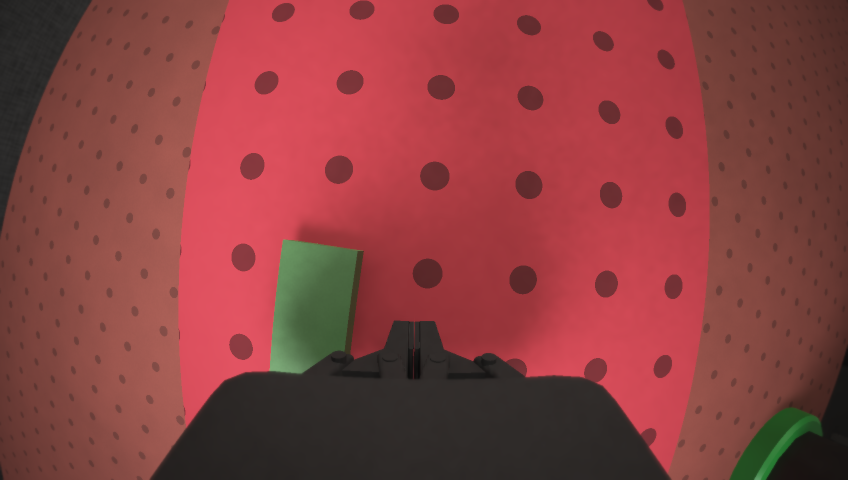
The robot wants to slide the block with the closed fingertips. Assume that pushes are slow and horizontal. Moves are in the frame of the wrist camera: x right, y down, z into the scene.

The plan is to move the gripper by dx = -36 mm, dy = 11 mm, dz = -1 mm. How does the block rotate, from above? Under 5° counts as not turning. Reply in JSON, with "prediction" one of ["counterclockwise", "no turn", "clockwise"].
{"prediction": "clockwise"}

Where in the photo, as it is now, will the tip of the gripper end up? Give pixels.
[320, 364]

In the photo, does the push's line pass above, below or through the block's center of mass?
Below it

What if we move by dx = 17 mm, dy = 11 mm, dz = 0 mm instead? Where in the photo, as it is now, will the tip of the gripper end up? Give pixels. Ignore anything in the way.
[459, 365]
